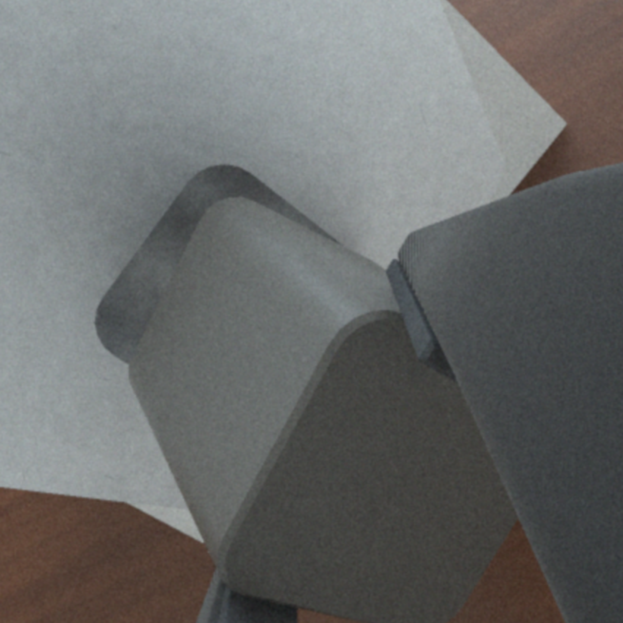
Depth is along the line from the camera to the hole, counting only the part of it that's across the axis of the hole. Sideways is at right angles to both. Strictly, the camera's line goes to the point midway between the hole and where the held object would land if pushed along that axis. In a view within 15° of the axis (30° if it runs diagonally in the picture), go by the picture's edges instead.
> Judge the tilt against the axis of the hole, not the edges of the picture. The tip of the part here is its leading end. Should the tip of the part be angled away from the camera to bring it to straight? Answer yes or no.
yes

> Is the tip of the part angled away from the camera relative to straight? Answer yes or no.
no

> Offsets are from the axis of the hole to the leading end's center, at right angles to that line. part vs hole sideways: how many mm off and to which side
1.4 mm, right

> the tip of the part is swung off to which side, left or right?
left

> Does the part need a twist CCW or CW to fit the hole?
It needs a 10° twist CW.

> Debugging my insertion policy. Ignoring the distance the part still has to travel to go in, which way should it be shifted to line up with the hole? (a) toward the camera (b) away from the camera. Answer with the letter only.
a

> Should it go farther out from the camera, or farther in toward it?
Farther in toward the camera, 1.1 mm.
